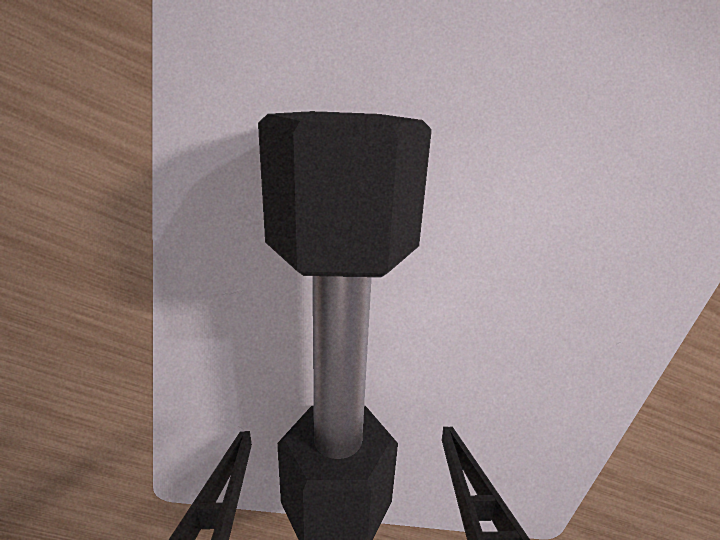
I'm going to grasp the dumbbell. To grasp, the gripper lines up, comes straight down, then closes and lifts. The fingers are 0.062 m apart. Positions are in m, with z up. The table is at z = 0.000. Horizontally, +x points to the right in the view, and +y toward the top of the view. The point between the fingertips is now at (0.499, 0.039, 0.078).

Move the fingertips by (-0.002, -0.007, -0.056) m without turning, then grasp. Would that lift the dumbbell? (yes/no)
yes

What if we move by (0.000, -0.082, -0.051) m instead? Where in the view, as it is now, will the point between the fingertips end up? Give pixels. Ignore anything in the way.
(348, 474)

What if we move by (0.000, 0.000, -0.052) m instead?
(346, 342)

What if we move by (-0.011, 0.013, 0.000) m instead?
(309, 406)

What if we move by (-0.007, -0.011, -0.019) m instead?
(328, 418)

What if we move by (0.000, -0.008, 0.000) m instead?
(347, 453)

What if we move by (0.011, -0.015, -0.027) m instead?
(373, 411)
